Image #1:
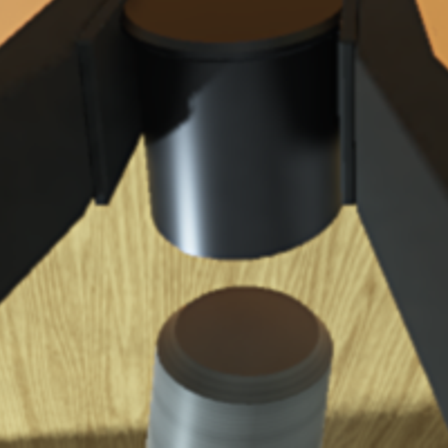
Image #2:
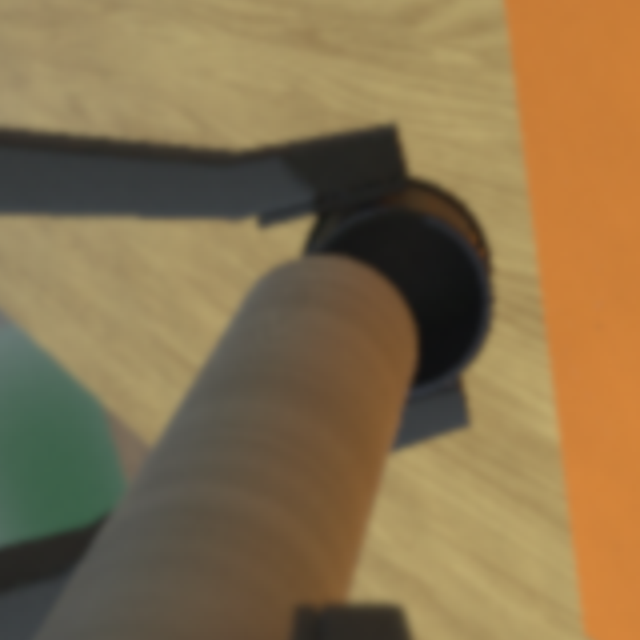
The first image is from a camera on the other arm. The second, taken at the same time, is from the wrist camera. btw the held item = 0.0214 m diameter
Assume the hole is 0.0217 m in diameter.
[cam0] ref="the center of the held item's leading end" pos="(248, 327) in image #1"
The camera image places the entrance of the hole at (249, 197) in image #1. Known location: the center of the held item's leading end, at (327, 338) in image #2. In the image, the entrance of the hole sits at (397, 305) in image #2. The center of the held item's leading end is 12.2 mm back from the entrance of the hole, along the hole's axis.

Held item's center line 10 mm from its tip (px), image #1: (240, 400)
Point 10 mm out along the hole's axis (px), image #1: (252, 263)
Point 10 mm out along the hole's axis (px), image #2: (398, 319)
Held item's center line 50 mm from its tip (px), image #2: (243, 530)
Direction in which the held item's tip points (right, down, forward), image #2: [0.13, -0.43, 0.89]
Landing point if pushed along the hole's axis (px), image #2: (330, 319)
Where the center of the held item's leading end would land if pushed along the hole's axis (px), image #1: (243, 243)
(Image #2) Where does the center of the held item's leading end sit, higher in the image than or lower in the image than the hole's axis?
Lower
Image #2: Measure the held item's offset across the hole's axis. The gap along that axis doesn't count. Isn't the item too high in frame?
No
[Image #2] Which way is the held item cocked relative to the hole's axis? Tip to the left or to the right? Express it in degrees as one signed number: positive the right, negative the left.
+6.7
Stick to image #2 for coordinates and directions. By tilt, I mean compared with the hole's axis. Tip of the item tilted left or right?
Right
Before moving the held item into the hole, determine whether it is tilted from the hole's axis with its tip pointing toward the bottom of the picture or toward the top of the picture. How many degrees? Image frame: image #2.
Up, 9.1 deg
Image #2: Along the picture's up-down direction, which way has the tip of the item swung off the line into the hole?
Upward
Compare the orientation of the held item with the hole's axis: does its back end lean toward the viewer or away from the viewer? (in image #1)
Toward
